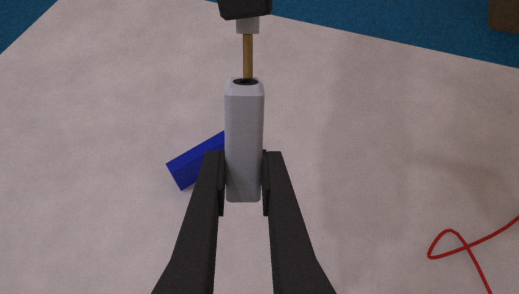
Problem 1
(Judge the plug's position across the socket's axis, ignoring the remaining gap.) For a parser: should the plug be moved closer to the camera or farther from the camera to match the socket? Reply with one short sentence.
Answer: It should be moved closer to the camera.

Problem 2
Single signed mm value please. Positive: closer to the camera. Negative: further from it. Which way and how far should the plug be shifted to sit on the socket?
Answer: 3.9

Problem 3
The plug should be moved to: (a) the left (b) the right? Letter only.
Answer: a
